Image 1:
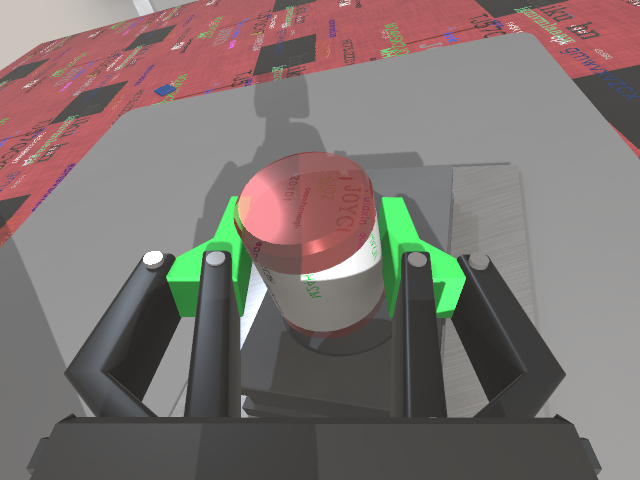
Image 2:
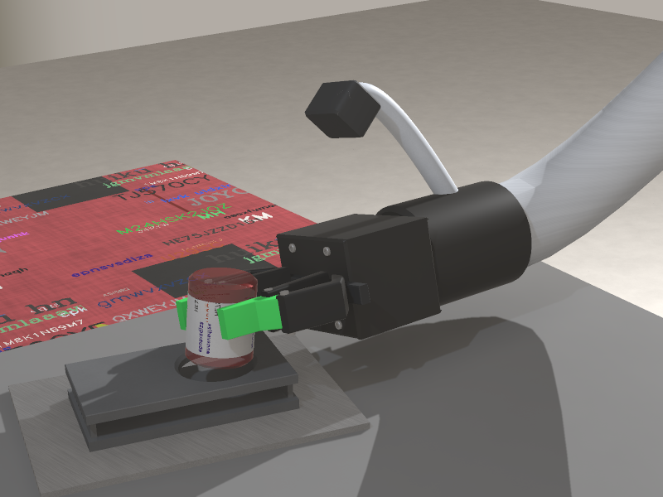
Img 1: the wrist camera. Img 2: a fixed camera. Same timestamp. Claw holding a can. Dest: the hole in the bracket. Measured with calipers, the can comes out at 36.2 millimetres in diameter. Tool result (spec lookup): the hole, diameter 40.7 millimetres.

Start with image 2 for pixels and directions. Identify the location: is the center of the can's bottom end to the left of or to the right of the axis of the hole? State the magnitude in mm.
1.8 mm right
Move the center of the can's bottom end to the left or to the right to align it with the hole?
Left
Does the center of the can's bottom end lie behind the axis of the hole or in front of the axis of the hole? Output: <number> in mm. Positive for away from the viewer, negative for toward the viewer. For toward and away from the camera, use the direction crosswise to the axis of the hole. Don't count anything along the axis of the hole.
-3.6
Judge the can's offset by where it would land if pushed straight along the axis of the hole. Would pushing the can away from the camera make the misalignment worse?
No
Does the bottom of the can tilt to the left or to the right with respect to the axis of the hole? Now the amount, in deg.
6 degrees left
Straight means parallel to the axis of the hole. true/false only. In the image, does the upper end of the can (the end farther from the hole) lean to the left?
false
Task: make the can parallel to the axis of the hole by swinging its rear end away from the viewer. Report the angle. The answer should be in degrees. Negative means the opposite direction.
-6
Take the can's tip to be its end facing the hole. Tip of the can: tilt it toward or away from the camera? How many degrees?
Away, 6°
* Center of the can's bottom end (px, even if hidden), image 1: (331, 291)
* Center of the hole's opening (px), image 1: (345, 297)
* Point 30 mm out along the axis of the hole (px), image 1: (326, 232)
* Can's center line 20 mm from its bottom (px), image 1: (320, 255)
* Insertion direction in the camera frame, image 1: [0.23, 0.72, 0.66]
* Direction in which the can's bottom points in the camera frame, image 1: [0.19, 0.62, 0.76]
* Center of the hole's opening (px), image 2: (215, 362)
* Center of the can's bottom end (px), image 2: (219, 358)
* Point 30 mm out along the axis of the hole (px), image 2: (212, 311)
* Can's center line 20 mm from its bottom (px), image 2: (220, 322)
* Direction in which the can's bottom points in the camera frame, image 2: [-0.07, 0.96, 0.26]
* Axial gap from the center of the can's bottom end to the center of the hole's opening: 4.2 mm
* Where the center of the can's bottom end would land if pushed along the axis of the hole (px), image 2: (219, 365)
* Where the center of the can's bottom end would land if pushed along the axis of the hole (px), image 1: (334, 299)
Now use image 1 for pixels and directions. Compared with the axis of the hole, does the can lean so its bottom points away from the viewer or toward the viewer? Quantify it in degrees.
8 degrees away
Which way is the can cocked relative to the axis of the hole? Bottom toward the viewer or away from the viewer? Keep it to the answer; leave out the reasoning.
Away
